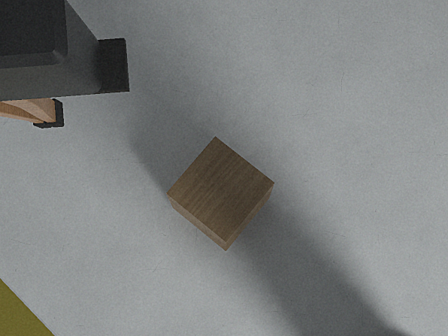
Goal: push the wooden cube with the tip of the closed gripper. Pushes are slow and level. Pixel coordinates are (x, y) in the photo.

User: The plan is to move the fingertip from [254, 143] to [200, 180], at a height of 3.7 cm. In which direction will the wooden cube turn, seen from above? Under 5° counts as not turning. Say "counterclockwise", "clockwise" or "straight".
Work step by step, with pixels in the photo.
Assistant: In the photo, it goes mostly left.
The center of mass is at [220, 196].
The push's line passes above the center of mass.
Pushing left, above the center of mass, turns it counterclockwise.
Answer: counterclockwise
